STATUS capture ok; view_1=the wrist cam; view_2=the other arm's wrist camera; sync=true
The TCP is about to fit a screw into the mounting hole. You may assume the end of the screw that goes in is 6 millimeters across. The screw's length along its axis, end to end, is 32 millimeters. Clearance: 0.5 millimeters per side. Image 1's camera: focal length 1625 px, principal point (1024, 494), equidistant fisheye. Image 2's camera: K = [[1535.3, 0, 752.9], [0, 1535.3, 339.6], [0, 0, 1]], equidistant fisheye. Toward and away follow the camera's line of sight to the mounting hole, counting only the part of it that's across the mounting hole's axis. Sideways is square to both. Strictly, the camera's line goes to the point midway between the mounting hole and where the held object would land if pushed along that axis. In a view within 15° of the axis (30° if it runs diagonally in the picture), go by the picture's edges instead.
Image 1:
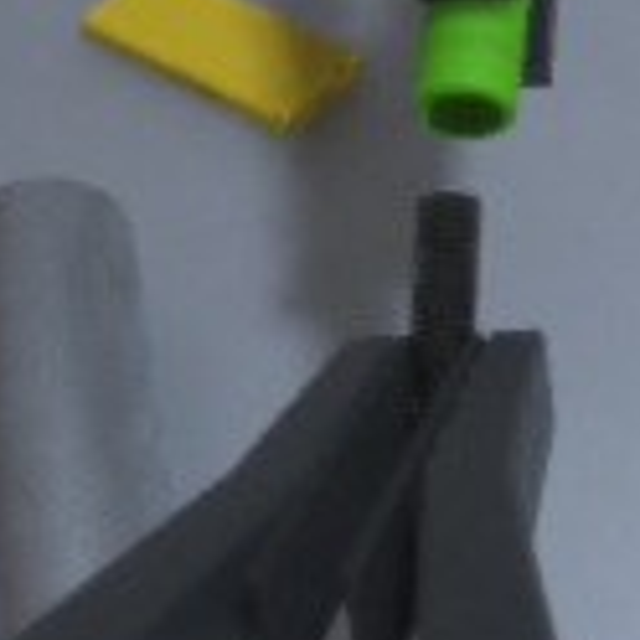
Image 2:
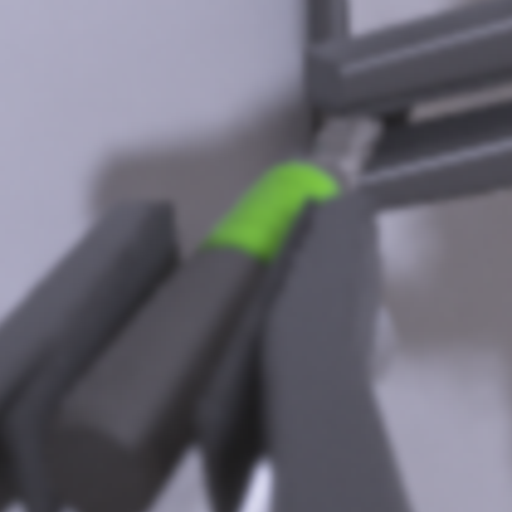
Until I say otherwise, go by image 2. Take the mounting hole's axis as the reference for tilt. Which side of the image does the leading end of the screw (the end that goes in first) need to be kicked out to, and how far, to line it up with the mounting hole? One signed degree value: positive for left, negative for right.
6°
